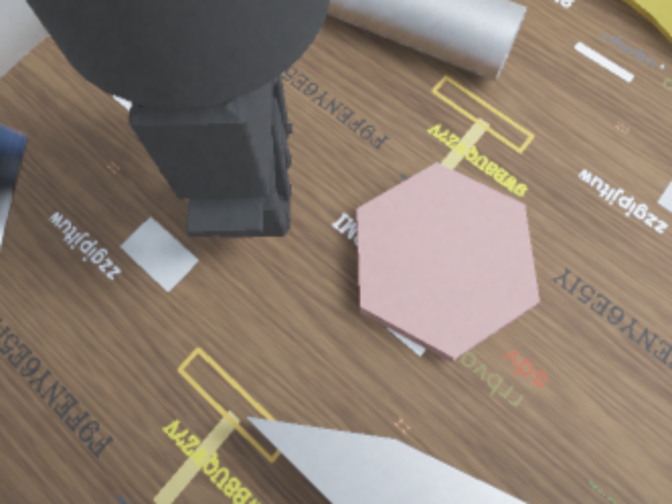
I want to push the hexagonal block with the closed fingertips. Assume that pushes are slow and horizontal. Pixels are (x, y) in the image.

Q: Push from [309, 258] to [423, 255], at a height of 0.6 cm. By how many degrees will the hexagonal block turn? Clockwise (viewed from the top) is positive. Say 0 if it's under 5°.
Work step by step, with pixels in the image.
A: In the image, it goes mostly right.
The center of mass is at [443, 257].
The push's line passes through the center of mass.
Pushing right, through the center of mass, slides it with almost no turn.
Answer: 0
